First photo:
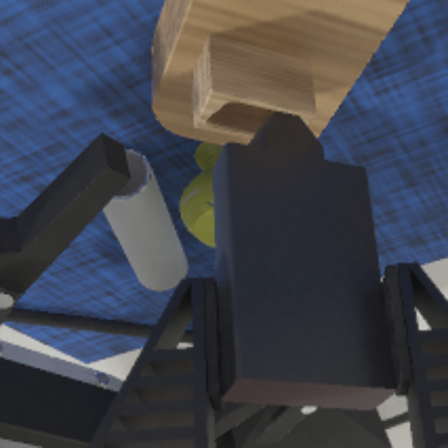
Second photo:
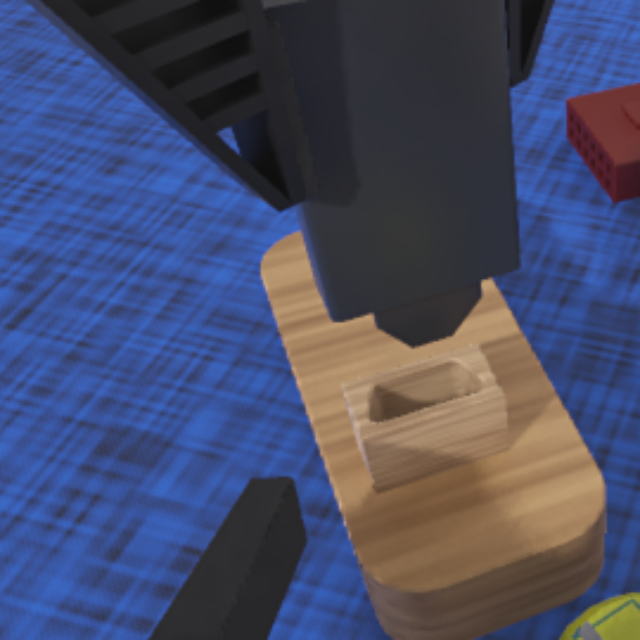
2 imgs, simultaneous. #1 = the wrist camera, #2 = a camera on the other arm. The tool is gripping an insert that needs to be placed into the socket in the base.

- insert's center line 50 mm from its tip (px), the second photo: x=376, y=10

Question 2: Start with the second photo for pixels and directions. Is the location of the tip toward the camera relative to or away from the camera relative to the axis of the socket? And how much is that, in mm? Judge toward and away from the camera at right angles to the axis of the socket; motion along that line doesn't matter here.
away, 7 mm
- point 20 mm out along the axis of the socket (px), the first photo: x=261, y=210
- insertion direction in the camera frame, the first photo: [-0.09, -0.91, 0.40]

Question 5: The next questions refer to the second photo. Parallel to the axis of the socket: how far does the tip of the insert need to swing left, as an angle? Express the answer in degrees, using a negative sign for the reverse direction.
0

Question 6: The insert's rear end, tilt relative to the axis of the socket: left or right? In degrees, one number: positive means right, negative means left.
0
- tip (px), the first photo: x=285, y=117
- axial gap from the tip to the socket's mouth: 3 mm
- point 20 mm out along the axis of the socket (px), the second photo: x=403, y=282
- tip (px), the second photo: x=430, y=336
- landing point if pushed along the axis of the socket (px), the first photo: x=284, y=104
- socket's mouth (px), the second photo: x=422, y=387
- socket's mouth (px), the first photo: x=255, y=121

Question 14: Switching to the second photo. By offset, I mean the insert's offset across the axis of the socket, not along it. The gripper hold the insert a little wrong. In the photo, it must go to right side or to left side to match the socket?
Left side
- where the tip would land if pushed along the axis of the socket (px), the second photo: x=432, y=351

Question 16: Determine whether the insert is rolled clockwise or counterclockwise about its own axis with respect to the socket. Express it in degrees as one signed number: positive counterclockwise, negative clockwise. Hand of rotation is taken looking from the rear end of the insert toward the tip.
2
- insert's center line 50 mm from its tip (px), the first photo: x=308, y=366

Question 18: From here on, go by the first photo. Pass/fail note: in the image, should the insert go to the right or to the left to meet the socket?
To the left

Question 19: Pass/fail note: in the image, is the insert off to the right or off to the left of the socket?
Off to the right
